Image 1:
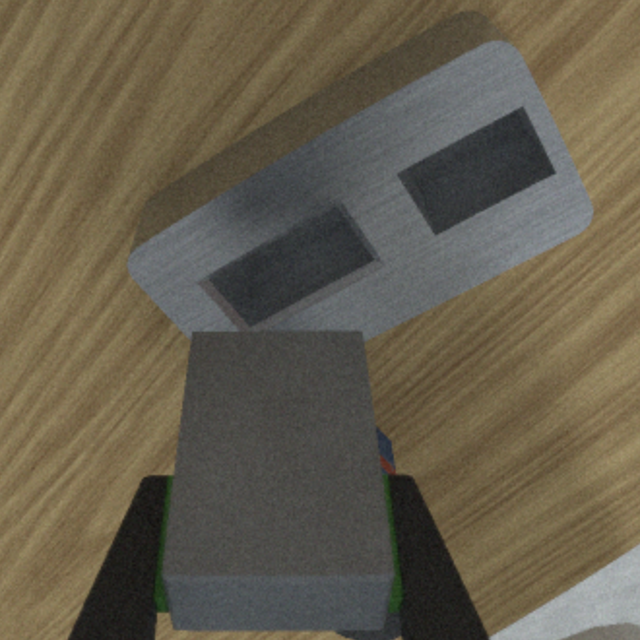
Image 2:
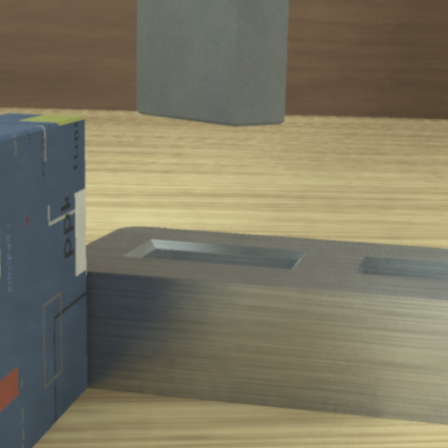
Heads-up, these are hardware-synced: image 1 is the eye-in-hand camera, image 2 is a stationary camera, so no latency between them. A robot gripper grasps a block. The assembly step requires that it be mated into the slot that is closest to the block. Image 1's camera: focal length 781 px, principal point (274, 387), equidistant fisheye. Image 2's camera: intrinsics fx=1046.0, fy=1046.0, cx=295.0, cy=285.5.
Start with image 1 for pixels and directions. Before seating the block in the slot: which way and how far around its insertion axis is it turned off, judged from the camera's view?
clockwise 33°

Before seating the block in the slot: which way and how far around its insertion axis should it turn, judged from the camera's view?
counterclockwise 33°

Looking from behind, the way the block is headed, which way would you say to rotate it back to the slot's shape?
Counterclockwise.

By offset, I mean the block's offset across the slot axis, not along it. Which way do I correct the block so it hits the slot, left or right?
right
